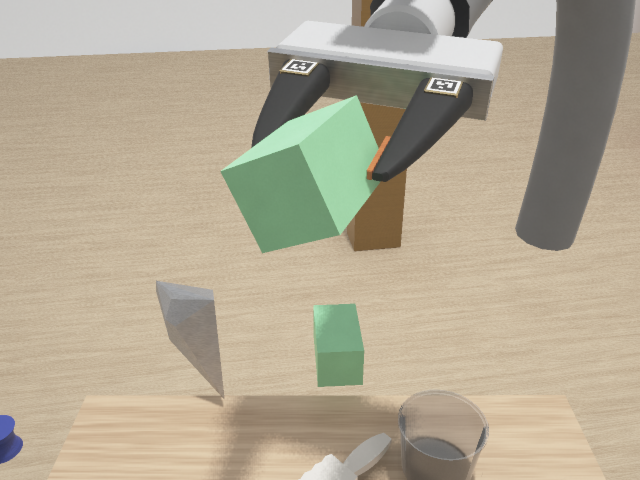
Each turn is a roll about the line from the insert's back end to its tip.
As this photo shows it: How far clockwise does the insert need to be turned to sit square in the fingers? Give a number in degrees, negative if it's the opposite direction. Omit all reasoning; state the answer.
28
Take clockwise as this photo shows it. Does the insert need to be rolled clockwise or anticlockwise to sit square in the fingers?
clockwise
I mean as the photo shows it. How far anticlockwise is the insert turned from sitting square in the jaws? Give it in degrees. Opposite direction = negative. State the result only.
28
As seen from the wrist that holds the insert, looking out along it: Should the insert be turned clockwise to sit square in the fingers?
no
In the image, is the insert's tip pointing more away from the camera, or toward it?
toward
